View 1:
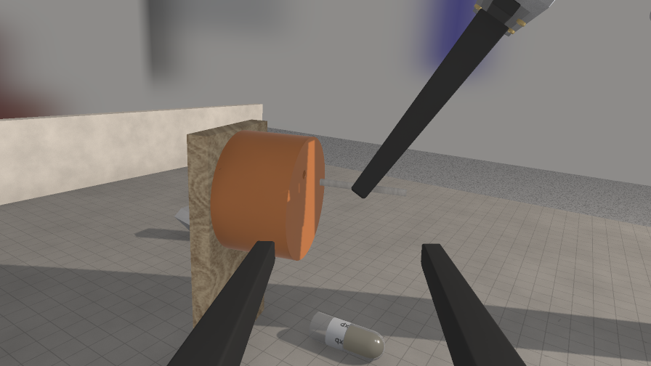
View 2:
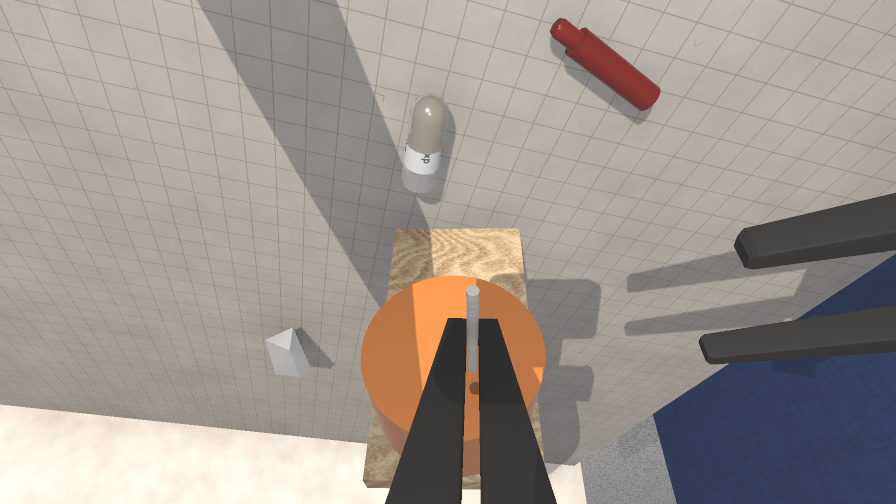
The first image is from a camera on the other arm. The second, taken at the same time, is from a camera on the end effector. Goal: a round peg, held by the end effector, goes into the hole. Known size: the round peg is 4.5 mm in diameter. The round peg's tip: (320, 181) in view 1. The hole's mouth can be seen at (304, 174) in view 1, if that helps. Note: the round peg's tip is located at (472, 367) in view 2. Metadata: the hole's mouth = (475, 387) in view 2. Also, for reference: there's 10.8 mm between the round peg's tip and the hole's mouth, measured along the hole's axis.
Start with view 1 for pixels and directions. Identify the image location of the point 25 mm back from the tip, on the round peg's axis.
(358, 186)
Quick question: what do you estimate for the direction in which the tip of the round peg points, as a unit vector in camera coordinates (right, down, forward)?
[-0.96, -0.12, 0.25]
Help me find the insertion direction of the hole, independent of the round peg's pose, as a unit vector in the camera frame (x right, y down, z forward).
[-0.96, -0.12, 0.25]
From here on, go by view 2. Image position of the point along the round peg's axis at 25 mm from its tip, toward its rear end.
(472, 337)
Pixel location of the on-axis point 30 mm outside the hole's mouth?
(476, 354)
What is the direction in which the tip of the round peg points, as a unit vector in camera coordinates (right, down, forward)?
[0.04, 0.65, 0.75]
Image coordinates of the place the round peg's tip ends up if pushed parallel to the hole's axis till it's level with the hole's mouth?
(472, 379)
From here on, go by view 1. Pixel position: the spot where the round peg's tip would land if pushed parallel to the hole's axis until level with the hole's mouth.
(304, 179)
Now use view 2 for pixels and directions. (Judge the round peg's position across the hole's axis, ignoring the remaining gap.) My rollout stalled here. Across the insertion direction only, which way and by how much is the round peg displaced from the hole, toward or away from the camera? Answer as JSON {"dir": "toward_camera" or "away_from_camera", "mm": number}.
{"dir": "away_from_camera", "mm": 4}
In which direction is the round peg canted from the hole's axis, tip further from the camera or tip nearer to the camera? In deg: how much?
0 degrees
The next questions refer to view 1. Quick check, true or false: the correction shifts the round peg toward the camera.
True
